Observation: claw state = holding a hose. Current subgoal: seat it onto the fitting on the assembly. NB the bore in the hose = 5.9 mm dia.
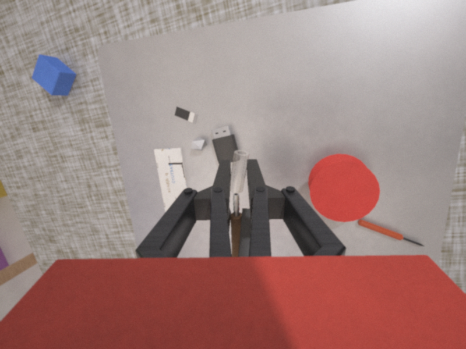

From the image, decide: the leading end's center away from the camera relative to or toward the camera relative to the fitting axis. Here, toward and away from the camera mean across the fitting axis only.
toward
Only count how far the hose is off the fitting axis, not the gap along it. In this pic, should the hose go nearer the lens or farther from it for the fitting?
Farther
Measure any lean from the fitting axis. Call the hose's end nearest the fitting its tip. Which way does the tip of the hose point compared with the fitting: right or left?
Left
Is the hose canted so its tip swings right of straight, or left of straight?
Left
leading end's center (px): (235, 189)
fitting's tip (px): (236, 194)
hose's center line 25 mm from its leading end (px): (241, 157)
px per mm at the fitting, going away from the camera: 0.7
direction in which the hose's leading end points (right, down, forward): [-0.14, 0.90, 0.42]
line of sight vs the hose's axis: 61.0 degrees
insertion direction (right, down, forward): [0.02, 0.91, 0.42]
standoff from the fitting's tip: 10.6 mm
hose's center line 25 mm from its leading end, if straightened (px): (235, 157)
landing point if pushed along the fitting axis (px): (236, 202)
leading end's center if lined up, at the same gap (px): (235, 182)
